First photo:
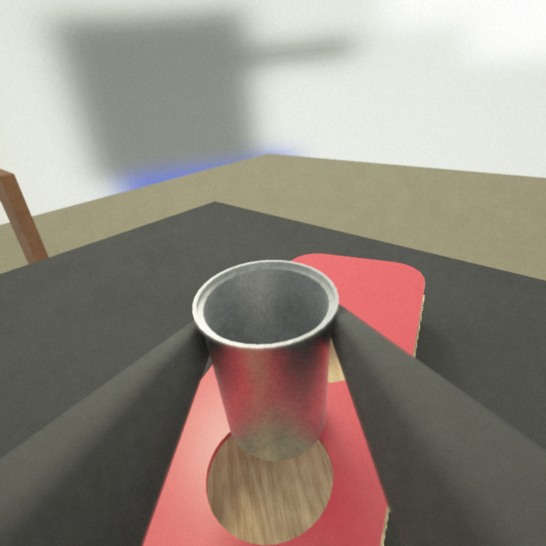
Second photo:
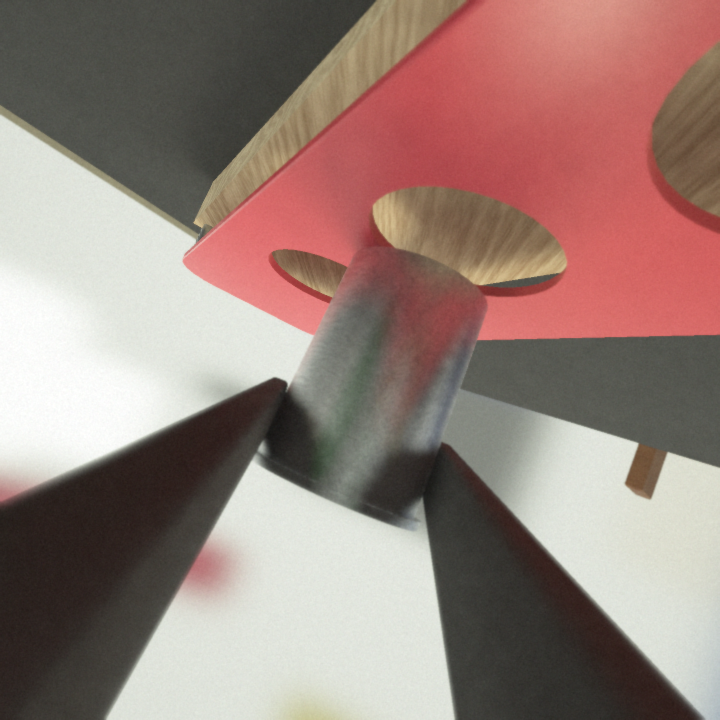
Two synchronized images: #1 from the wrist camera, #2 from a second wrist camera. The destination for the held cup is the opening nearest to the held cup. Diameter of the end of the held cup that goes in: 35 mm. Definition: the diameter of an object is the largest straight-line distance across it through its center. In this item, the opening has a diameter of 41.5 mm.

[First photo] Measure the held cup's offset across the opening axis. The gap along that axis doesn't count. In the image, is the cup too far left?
No
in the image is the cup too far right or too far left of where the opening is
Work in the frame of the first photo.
too far right
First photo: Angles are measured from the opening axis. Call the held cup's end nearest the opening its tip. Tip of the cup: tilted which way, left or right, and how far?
2° to the left
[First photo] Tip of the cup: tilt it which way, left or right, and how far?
2° to the right
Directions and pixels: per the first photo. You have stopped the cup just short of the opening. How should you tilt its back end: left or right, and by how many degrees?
Left, 2°
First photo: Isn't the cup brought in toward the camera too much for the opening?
No
